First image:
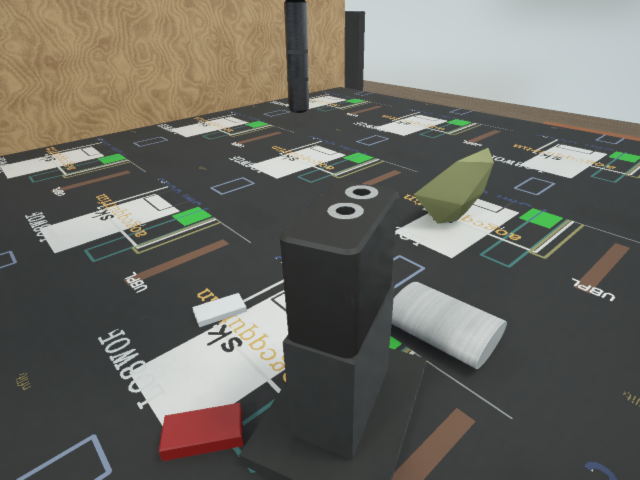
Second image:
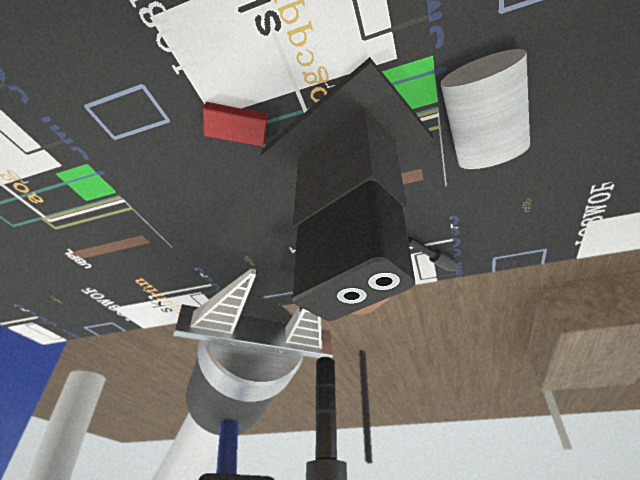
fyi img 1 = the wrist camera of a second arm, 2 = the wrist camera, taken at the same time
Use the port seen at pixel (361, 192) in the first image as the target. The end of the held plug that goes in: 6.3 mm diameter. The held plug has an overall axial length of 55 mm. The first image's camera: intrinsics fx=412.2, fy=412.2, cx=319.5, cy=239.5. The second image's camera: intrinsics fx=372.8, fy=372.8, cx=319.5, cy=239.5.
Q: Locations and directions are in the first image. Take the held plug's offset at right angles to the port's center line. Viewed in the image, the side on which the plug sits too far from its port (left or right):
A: Left
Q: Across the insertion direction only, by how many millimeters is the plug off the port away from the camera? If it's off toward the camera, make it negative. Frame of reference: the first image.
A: -9 mm
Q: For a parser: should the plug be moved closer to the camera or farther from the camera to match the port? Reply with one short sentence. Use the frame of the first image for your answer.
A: It should be moved farther from the camera.
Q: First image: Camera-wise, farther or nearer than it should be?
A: Nearer
